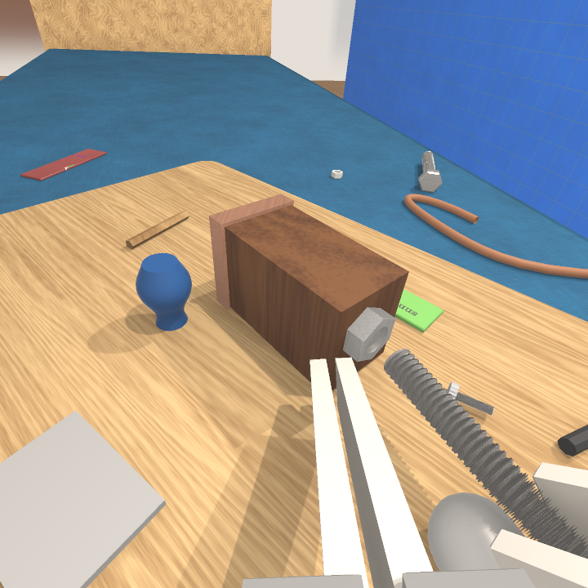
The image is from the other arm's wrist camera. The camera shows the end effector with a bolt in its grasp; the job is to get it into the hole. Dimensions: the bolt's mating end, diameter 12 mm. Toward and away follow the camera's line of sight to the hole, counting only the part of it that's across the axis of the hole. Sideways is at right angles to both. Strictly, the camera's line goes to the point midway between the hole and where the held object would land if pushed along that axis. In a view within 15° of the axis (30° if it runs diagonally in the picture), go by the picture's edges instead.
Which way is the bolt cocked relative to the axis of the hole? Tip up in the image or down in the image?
up

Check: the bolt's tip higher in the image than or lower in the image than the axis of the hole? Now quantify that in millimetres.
1.8 mm lower

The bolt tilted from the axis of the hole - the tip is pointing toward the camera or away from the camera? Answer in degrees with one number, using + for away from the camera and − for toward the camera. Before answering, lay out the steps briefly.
If it were straight, the bolt would be seen about 75° from end-on
It's seen about 64° from end-on
Its tail end leans 75 - 64 = 11° toward the camera, so its tip points away from the camera
Final answer: 11

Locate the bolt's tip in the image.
(396, 359)

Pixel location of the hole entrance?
(377, 340)

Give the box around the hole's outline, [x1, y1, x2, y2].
[366, 326, 388, 353]

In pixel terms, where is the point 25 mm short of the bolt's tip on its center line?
(445, 414)

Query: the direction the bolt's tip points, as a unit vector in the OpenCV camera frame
[-0.44, -0.58, 0.69]

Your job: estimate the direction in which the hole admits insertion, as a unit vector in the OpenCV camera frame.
[-0.66, -0.51, 0.56]

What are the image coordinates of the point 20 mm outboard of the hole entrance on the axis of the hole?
(421, 372)

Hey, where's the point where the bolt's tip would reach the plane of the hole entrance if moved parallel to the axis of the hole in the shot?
(372, 342)

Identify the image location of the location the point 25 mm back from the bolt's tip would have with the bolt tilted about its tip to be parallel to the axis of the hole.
(458, 405)
